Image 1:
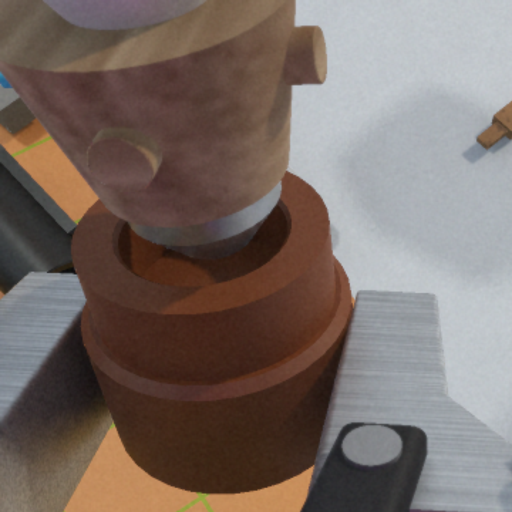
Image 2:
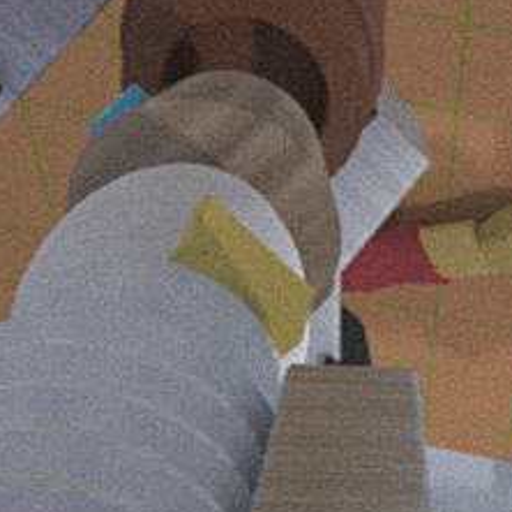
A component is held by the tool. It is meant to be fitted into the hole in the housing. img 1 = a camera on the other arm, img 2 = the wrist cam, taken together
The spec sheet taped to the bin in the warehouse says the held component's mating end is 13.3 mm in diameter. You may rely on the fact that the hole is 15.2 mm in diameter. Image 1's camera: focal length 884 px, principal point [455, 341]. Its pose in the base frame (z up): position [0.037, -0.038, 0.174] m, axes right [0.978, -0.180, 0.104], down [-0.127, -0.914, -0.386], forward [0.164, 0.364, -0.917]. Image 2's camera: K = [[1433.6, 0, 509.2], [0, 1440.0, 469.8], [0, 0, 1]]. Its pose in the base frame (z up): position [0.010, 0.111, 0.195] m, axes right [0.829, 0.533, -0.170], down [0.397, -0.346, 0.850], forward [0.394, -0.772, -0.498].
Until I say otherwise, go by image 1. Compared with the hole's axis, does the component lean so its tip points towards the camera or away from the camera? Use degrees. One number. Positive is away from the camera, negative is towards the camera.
-2

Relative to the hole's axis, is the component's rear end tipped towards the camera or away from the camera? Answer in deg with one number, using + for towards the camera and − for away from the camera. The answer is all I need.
-2

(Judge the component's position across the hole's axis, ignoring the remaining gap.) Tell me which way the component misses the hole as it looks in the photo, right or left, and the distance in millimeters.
Right, 1 millimeter

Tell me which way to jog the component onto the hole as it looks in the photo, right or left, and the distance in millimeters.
Left, 1 millimeter

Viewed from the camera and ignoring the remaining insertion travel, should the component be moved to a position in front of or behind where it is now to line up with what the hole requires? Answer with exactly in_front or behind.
behind
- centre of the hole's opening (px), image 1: [203, 228]
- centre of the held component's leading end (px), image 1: [217, 236]
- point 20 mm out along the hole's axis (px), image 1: [156, 16]
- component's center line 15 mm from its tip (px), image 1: [167, 83]
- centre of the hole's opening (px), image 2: [245, 97]
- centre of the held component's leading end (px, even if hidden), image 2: [246, 122]
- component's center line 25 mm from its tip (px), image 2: [197, 247]
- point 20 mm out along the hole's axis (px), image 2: [223, 206]
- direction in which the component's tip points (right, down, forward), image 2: [0.01, -0.60, 0.80]
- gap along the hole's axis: 0 mm
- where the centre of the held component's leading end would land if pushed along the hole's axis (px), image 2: [247, 120]
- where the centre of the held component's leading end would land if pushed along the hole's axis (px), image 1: [217, 240]

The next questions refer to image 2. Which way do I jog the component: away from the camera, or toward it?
toward

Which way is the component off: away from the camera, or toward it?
away
